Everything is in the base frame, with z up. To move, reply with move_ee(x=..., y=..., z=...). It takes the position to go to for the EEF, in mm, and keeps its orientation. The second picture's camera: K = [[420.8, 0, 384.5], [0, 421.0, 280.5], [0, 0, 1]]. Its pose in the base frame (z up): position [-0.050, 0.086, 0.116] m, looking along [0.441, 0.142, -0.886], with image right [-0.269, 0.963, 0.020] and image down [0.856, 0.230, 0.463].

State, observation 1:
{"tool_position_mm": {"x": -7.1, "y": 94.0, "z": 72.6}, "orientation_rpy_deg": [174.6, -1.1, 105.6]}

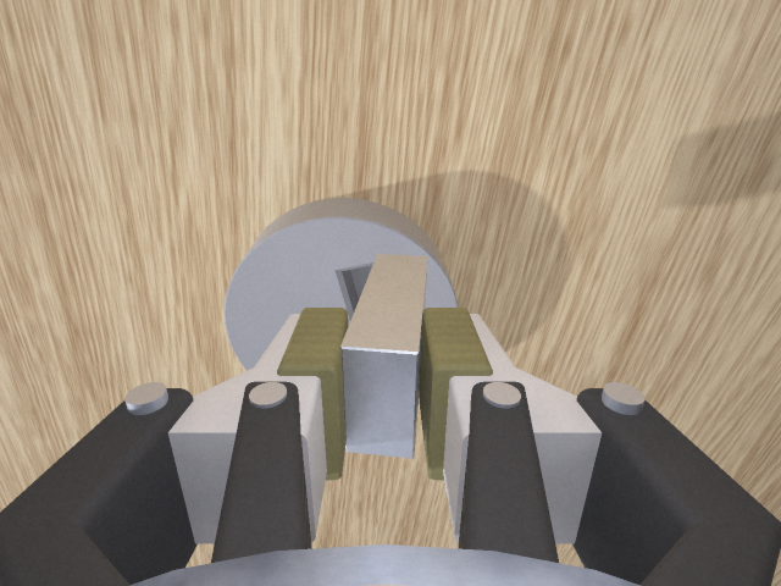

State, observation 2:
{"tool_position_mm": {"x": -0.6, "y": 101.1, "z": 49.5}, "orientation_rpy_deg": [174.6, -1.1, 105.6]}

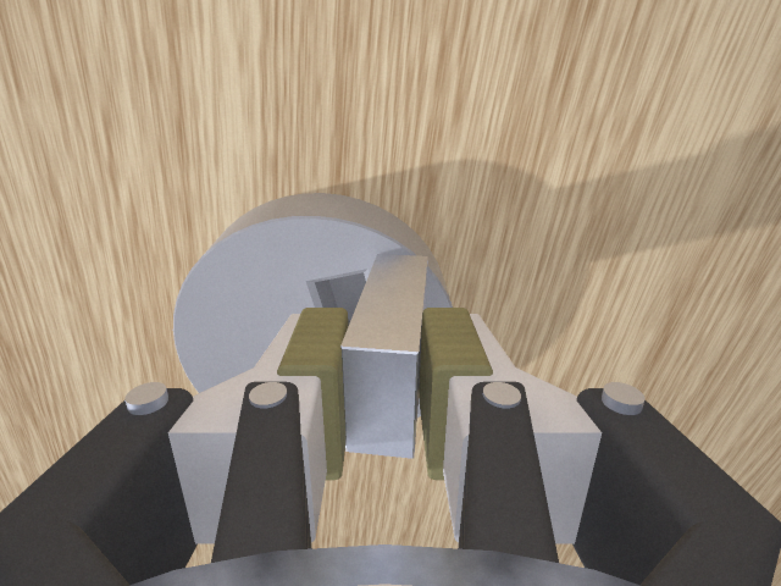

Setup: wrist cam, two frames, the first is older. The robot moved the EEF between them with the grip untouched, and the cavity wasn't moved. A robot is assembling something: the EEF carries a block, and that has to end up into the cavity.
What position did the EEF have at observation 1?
{"x": -7.1, "y": 94.0, "z": 72.6}
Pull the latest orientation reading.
[174.6, -1.1, 105.6]
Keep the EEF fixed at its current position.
move_ee(x=-0.6, y=101.1, z=49.5)
